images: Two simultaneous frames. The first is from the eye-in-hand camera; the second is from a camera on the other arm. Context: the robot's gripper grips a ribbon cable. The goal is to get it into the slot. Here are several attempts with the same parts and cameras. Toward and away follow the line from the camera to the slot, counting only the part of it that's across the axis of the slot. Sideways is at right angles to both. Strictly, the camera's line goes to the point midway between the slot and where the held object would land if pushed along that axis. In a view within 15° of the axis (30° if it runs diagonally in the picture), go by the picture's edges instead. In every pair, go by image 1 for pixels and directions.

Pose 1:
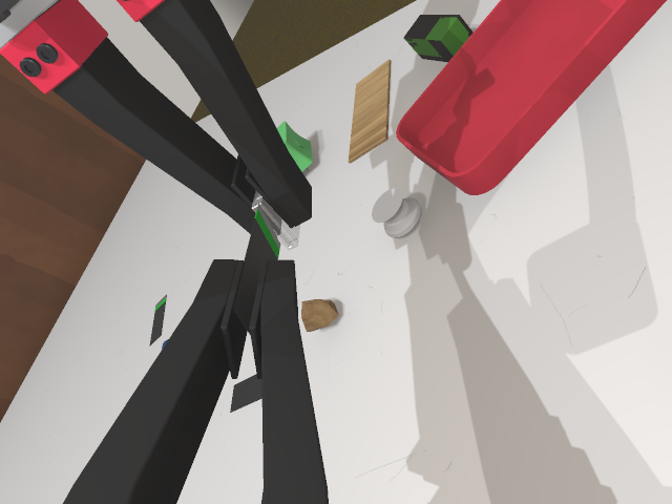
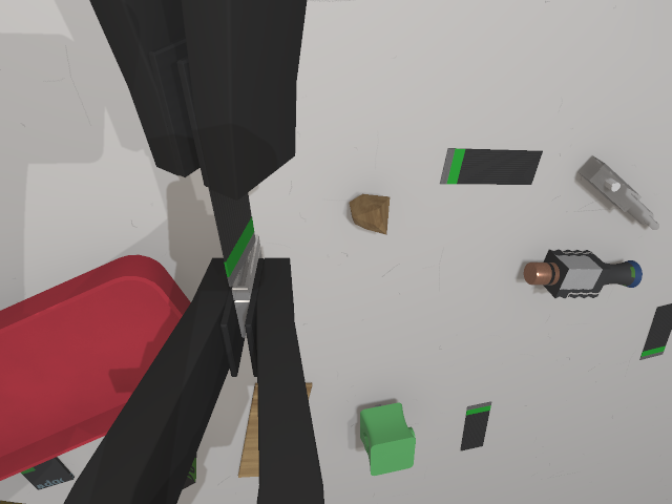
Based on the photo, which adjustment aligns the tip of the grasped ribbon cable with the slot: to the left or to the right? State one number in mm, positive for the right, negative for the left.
2.4
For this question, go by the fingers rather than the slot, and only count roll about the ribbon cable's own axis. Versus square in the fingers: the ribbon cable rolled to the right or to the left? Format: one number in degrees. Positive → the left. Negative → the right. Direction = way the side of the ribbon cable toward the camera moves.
19.2
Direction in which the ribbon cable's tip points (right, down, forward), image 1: [0.01, -0.62, 0.79]

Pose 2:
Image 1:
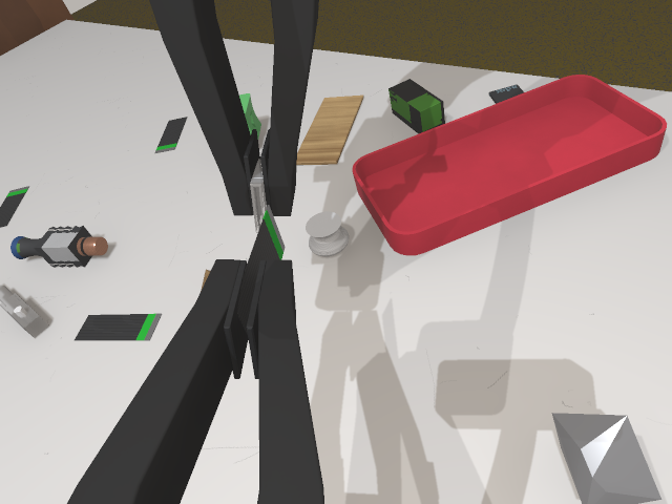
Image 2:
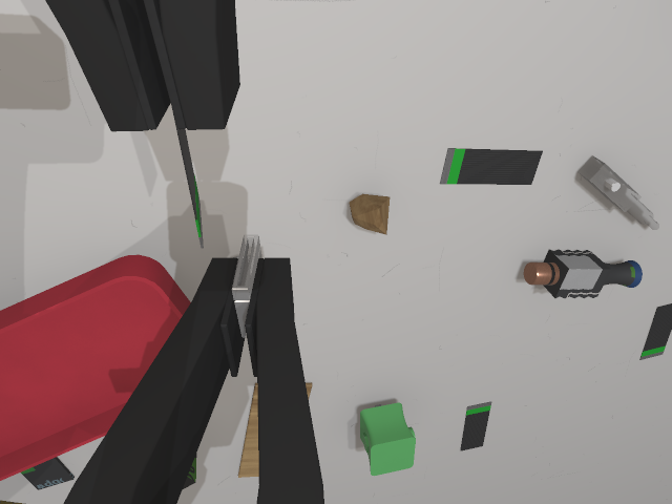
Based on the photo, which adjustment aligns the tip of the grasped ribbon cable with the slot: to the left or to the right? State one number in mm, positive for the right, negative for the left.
-8.9
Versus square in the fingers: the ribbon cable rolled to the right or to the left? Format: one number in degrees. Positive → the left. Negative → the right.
13.8
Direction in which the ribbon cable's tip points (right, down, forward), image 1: [0.07, -0.60, 0.80]

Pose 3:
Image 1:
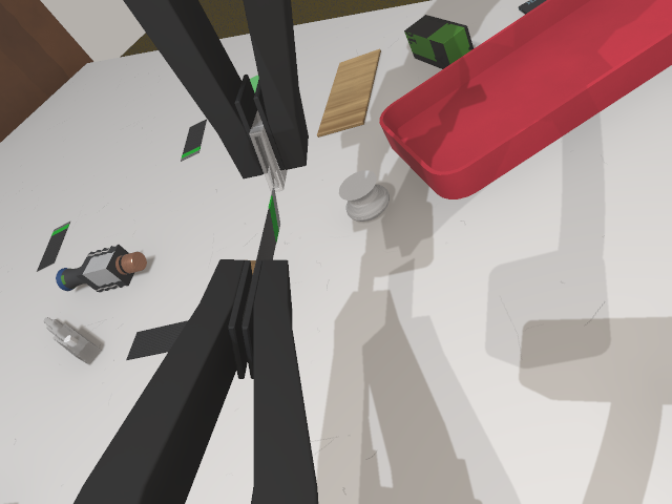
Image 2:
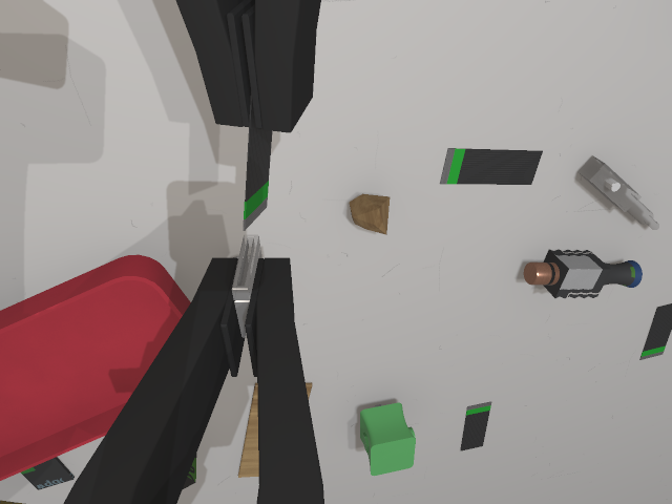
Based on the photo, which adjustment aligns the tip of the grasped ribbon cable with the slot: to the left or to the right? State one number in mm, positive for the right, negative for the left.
-7.2
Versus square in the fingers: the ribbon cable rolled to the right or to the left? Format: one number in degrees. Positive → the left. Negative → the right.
0.7
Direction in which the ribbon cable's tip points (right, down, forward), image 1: [0.09, -0.80, 0.59]

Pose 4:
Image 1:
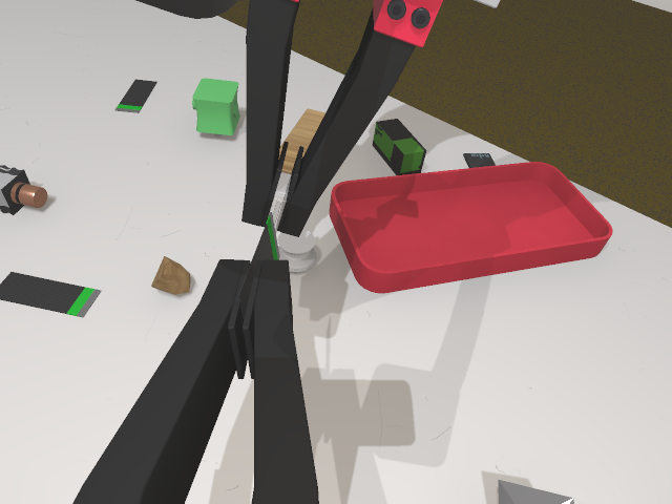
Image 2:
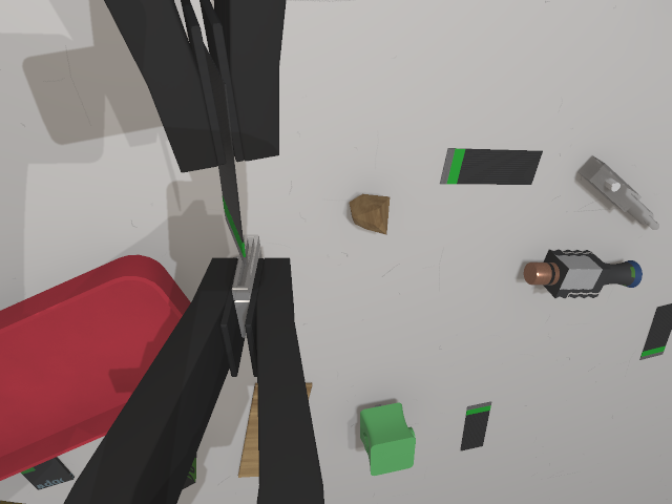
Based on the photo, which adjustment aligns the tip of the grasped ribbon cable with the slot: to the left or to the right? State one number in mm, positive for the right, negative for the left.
-2.0
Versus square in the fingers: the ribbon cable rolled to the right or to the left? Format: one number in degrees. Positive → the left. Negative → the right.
5.4
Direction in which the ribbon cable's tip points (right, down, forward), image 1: [0.05, -0.51, 0.86]

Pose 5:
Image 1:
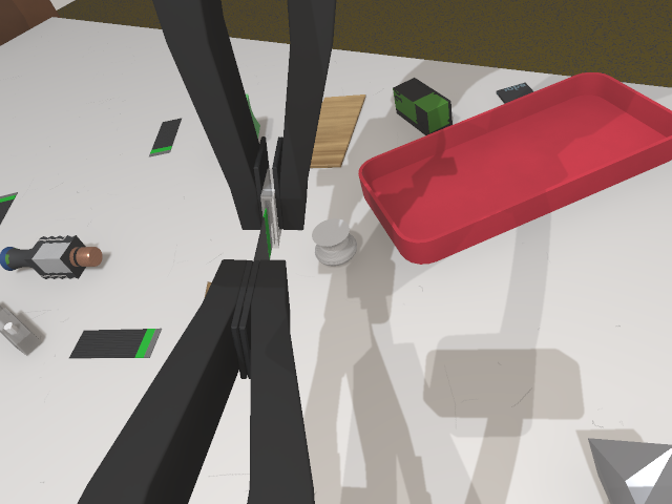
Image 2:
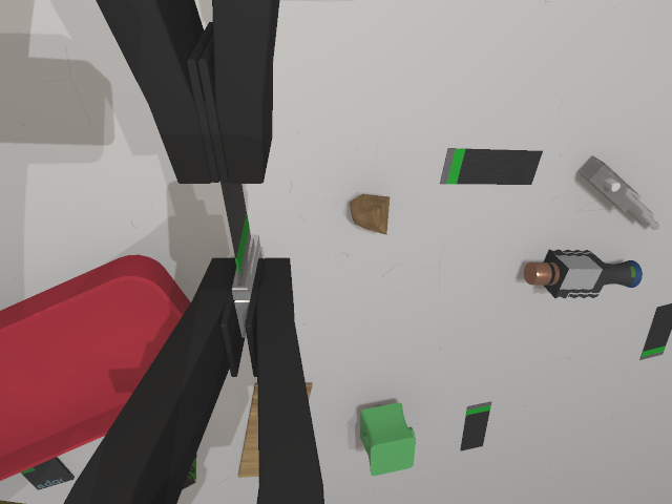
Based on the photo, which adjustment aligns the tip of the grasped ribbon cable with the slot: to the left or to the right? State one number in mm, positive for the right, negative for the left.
0.0
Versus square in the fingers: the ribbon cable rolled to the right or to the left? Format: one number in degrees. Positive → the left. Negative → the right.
0.0
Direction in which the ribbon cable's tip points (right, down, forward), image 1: [0.01, -0.62, 0.79]

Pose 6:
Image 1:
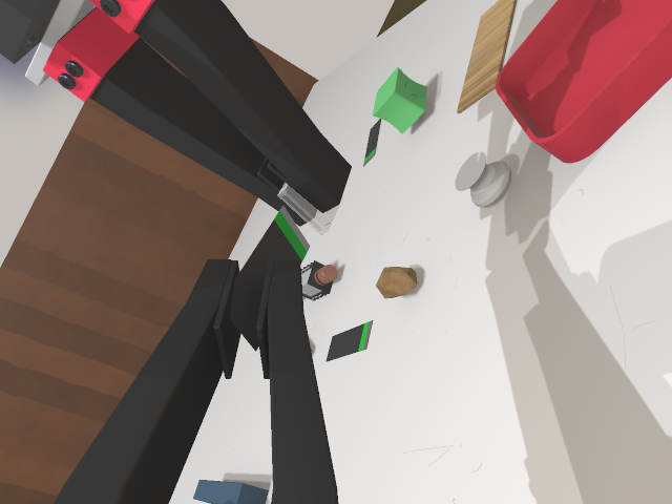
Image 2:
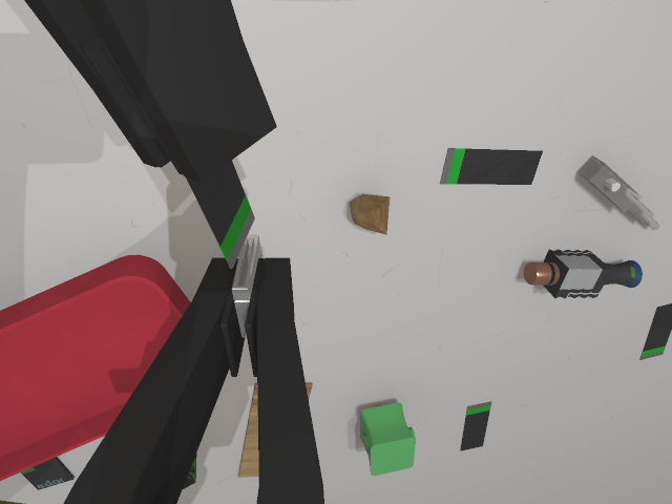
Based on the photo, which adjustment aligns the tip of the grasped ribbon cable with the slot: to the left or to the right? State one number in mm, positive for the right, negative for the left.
0.0
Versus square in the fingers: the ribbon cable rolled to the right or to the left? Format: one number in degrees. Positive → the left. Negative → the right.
29.3
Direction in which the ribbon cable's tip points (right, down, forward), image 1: [0.25, -0.60, 0.76]
